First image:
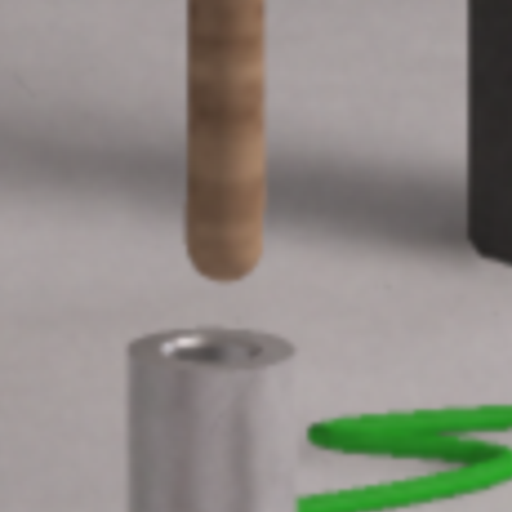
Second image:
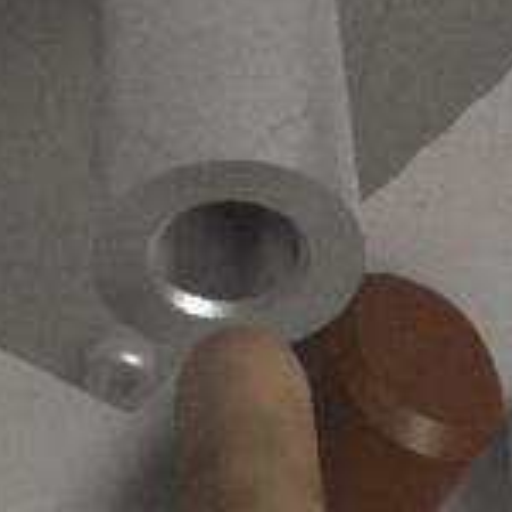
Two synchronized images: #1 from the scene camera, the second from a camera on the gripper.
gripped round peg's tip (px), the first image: (224, 280)
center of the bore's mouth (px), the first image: (211, 349)
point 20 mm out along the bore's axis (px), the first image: (211, 154)
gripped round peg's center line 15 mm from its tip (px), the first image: (225, 135)
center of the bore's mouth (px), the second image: (228, 260)
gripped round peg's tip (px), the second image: (237, 341)
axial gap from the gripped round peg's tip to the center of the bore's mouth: 6.9 mm
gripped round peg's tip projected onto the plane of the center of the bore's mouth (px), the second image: (231, 241)
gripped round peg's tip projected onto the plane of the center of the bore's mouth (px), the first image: (224, 347)
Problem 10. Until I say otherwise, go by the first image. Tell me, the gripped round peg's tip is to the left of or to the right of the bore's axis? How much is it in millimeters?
right, 1.3 mm
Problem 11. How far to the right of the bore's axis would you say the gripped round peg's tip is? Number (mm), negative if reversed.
+1.3
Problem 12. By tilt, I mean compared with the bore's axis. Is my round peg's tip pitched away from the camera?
Yes.
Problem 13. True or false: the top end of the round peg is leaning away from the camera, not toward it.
False
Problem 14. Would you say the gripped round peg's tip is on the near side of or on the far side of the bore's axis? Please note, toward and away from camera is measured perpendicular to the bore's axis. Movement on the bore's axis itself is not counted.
far side
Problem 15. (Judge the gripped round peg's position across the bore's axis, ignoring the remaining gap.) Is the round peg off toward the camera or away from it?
away
